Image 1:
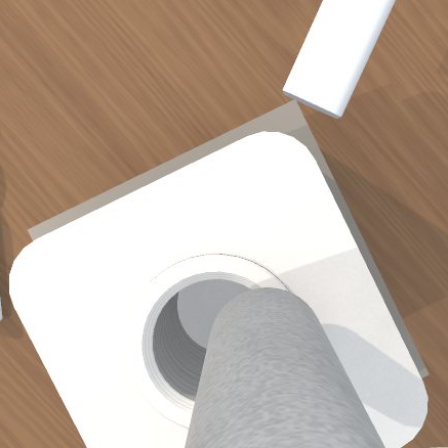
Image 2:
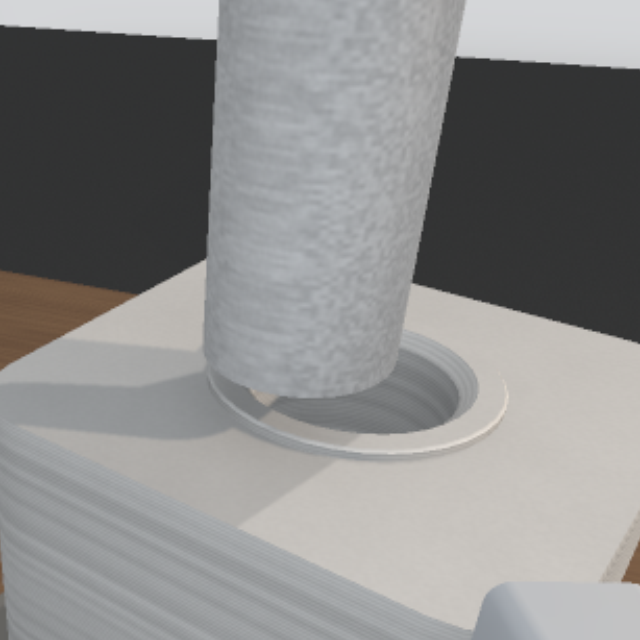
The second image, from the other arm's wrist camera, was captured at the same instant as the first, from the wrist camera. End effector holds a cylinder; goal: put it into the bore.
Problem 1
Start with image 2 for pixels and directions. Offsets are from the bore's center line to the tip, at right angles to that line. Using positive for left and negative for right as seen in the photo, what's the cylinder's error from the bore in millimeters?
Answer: +7.5 mm
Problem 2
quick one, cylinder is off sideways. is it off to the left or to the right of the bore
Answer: to the left
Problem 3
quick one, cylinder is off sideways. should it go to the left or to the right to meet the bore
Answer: to the right
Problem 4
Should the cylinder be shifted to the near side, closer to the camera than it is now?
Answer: No
